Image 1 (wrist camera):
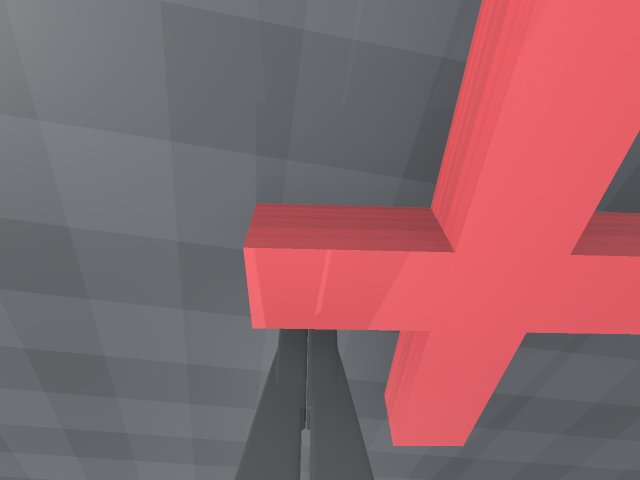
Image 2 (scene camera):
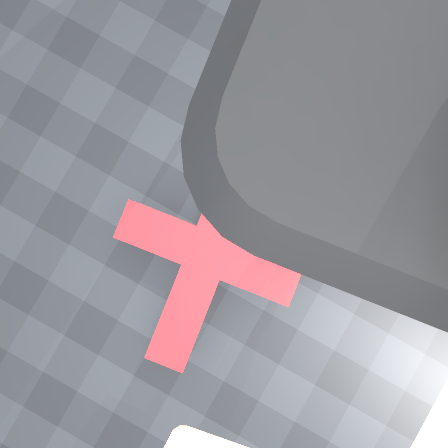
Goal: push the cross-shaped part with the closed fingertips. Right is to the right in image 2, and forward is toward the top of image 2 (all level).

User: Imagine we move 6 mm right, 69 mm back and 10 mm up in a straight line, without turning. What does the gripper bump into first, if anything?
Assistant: The cross-shaped part
